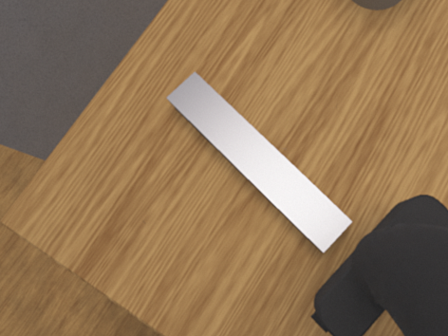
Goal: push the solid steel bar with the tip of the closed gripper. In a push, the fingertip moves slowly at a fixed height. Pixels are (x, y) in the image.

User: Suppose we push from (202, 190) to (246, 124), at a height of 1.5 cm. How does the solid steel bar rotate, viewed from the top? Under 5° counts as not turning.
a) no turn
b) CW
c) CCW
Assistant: b
